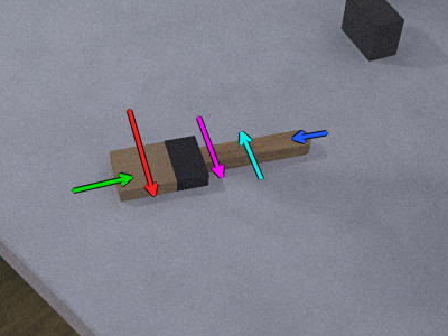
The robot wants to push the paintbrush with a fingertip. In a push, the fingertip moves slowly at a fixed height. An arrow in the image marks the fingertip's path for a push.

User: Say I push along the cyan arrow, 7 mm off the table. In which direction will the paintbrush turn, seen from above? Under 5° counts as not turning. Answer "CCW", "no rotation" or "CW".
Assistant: CCW

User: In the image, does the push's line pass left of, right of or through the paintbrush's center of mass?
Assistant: Right of it

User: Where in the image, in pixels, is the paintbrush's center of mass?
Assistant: [196, 161]

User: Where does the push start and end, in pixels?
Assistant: From [261, 178] to [241, 133]
